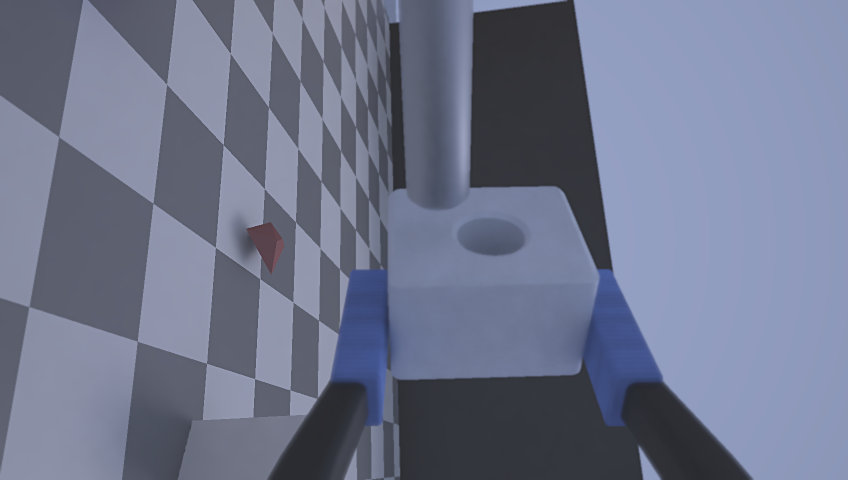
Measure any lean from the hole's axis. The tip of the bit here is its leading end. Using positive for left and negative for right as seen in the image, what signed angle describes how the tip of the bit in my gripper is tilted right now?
-2°
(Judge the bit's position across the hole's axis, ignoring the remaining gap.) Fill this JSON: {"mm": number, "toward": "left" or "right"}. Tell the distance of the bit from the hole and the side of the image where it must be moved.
{"mm": 10.1, "toward": "right"}
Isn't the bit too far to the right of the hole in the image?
No
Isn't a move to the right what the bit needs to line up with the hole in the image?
Yes
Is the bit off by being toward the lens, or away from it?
Toward the lens, 3.0 mm.
